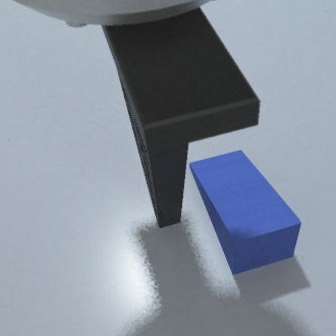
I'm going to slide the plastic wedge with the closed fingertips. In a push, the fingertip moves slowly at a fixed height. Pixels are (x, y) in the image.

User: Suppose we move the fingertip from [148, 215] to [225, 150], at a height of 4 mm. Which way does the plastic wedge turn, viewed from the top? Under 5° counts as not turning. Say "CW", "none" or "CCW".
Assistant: CW
